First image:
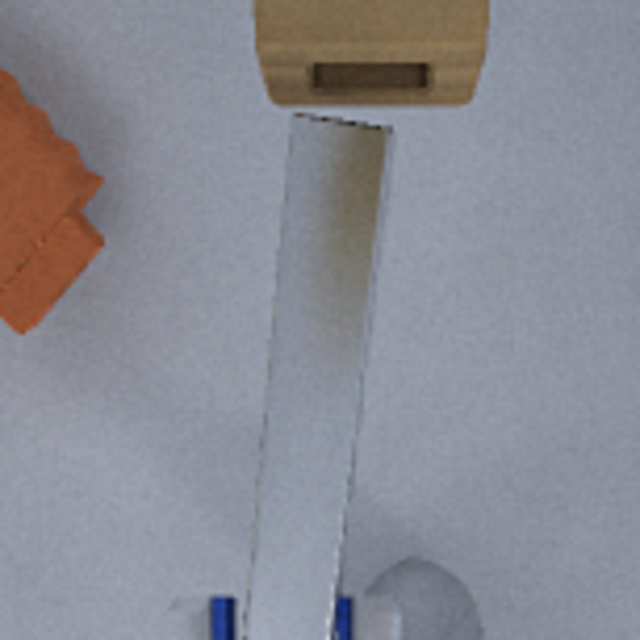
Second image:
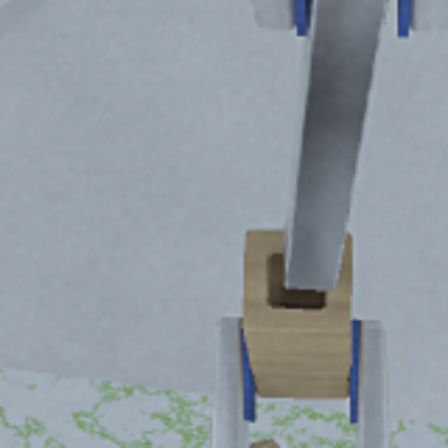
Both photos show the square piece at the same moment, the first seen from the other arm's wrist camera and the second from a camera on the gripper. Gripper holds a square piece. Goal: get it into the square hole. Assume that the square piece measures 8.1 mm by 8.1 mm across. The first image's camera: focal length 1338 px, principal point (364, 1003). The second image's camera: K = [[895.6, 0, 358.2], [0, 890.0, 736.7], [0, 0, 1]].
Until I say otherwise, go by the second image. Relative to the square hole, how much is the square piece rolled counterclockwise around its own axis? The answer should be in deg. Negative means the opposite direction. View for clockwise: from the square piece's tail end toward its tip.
3
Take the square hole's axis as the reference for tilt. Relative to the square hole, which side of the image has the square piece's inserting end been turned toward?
Left
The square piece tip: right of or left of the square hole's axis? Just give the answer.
Right
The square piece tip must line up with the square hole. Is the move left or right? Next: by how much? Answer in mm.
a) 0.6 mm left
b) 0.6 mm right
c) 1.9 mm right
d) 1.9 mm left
d
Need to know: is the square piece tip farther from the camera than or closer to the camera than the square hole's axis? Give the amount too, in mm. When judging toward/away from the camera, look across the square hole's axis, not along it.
Closer, 0.2 mm
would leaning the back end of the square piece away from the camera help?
no
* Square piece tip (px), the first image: (346, 124)
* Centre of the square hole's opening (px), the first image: (370, 80)
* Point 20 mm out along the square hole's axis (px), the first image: (370, 360)
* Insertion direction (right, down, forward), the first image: [0.00, -0.93, -0.37]
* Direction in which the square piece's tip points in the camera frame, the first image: [0.14, -0.86, -0.49]
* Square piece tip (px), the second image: (309, 268)
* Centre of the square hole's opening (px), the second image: (297, 279)
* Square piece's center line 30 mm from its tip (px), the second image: (333, 89)
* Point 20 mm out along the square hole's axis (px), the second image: (289, 190)
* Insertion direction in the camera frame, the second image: [-0.02, 0.10, 1.00]
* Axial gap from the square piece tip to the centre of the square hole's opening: 3.0 mm
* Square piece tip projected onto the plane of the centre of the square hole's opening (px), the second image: (310, 279)
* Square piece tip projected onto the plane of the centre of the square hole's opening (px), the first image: (346, 80)
